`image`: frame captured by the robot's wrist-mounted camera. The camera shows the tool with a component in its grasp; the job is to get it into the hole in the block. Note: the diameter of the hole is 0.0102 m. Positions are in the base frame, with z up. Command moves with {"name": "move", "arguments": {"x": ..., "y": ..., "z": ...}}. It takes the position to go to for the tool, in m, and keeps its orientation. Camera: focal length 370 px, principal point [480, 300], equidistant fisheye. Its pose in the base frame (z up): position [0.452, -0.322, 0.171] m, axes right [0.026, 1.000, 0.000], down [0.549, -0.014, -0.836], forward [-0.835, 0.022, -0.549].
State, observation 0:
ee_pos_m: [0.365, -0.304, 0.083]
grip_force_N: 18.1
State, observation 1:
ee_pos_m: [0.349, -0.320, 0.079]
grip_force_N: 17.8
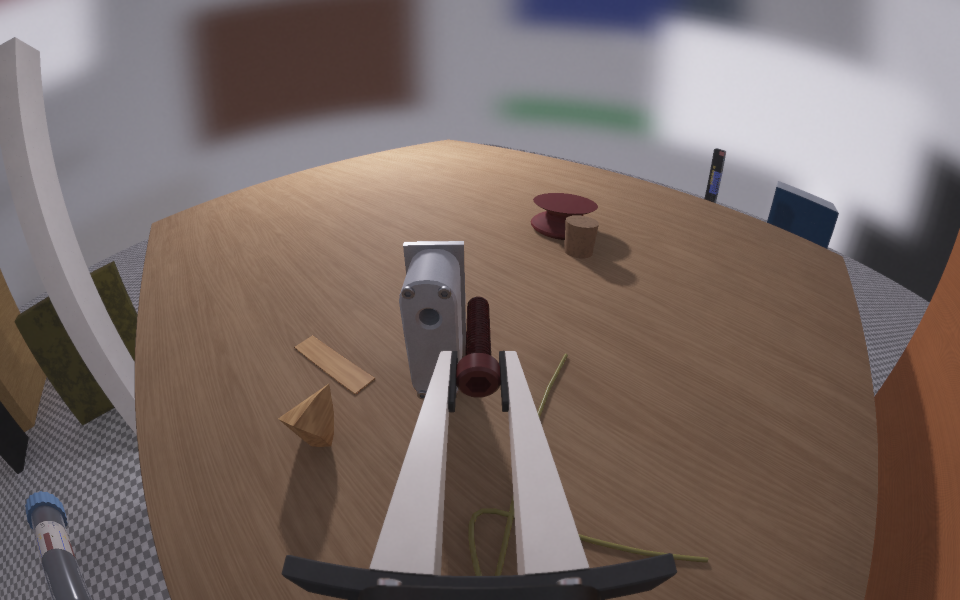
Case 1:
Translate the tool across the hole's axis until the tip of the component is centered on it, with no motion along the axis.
{"name": "move", "arguments": {"x": 0.349, "y": -0.344, "z": 0.066}}
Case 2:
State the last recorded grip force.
17.8 N
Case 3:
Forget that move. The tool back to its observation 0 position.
{"name": "move", "arguments": {"x": 0.365, "y": -0.304, "z": 0.083}}
